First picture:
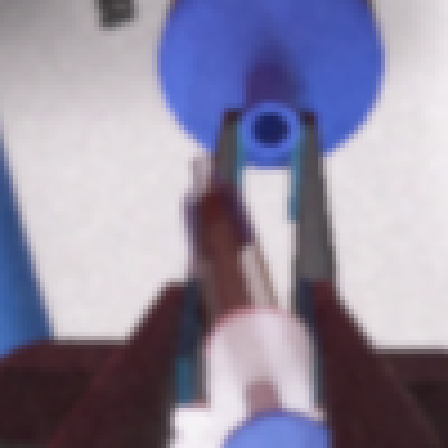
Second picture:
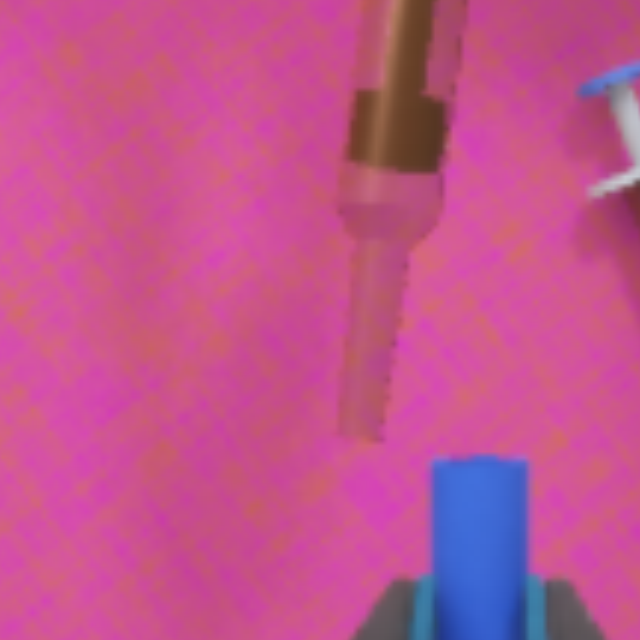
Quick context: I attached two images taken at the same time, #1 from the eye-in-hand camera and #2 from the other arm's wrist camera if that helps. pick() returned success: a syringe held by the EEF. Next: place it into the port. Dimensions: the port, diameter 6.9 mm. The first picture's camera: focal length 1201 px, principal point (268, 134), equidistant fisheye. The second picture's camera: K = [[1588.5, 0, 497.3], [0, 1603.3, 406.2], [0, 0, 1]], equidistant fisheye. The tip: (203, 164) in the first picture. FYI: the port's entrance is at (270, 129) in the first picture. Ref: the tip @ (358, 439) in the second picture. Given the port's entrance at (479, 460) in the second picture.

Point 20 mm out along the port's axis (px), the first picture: (270, 180)
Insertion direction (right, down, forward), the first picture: [0.00, -0.40, 0.92]
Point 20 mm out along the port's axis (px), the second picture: (477, 252)
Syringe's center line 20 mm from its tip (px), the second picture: (385, 228)
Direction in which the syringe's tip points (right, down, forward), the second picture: [-0.12, 0.99, -0.07]
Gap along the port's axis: 3 mm
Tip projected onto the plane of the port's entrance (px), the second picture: (358, 466)
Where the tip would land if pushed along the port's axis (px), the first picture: (204, 158)
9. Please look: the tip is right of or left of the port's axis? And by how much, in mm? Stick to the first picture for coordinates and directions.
11 mm left
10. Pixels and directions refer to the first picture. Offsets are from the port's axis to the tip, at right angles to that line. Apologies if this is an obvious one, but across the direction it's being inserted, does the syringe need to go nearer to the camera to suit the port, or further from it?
nearer
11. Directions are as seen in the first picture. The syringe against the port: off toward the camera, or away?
away
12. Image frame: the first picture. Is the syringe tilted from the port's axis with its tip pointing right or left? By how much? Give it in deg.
7.1° left
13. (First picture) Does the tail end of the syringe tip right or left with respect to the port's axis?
Right
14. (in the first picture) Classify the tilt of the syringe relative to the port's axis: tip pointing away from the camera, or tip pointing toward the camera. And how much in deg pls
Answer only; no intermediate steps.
7.3° away
